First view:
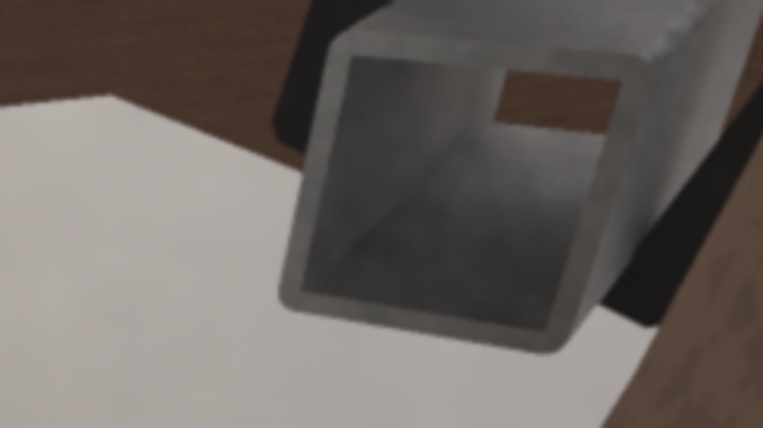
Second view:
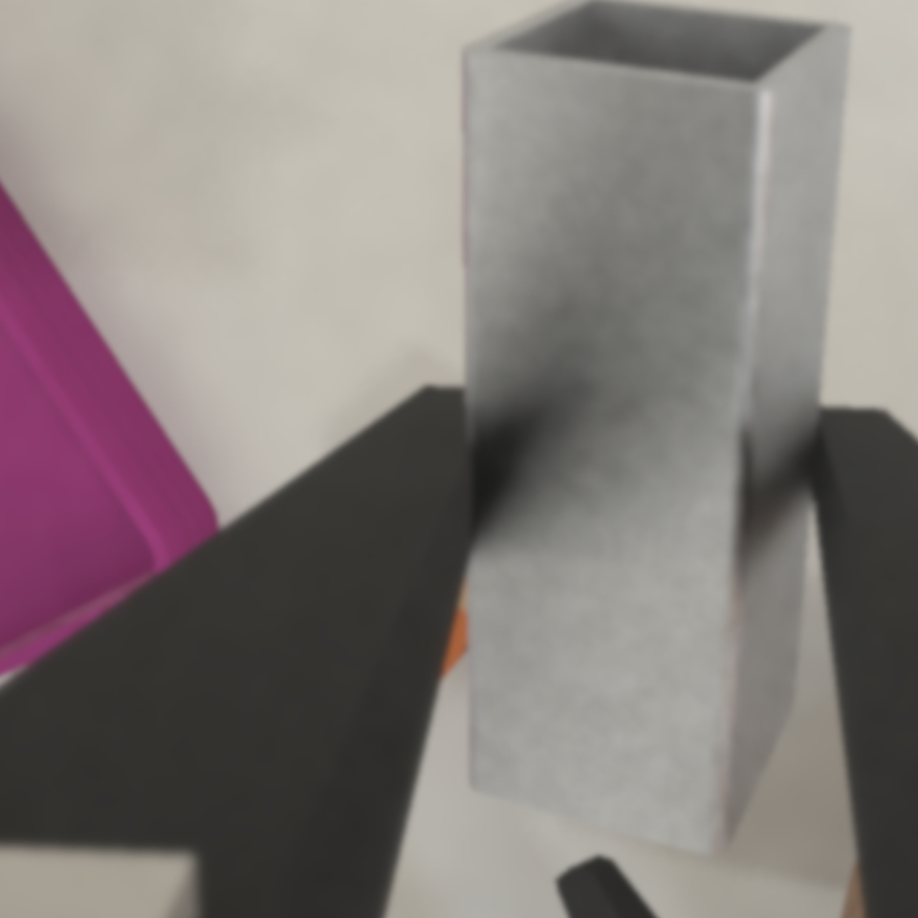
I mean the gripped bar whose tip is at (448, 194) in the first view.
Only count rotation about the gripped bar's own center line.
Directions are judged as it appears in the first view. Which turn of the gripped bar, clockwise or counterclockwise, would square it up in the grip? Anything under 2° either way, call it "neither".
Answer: Clockwise
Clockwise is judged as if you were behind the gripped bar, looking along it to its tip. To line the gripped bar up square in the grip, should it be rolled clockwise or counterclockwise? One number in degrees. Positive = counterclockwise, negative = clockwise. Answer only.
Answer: 19
